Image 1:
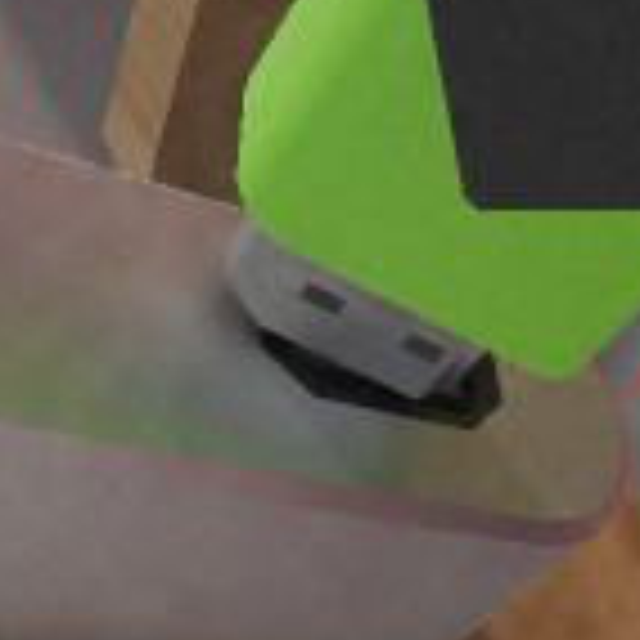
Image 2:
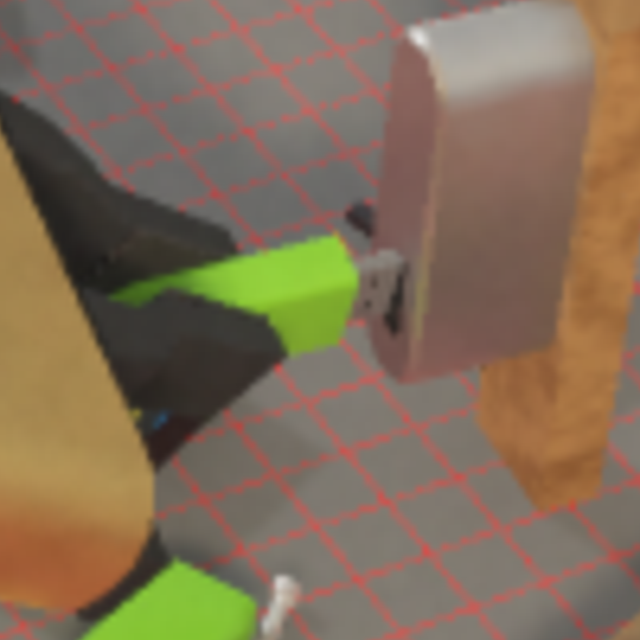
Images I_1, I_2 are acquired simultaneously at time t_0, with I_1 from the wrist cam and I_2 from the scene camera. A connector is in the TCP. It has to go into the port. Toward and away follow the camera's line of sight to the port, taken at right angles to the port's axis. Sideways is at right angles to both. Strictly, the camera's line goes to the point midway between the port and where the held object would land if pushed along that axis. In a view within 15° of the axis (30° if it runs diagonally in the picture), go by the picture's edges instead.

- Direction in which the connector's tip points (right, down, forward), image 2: [0.94, -0.23, 0.24]
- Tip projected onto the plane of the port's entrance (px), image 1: (332, 343)
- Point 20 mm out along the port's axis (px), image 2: (279, 318)
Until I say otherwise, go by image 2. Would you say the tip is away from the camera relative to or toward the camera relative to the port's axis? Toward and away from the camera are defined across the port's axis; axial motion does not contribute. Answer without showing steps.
Toward
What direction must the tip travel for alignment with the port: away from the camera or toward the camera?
Away
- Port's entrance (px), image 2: (392, 290)
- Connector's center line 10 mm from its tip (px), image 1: (428, 227)
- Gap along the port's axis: 0.1 cm
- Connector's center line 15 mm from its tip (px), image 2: (304, 298)
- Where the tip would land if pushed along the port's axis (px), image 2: (395, 275)
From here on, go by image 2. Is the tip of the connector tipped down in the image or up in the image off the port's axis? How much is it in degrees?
0°
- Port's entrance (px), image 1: (386, 362)
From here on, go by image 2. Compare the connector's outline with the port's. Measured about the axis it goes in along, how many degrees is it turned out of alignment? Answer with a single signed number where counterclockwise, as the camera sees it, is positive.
-14 degrees
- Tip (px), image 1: (340, 333)
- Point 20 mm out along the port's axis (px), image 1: (579, 144)
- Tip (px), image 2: (389, 277)
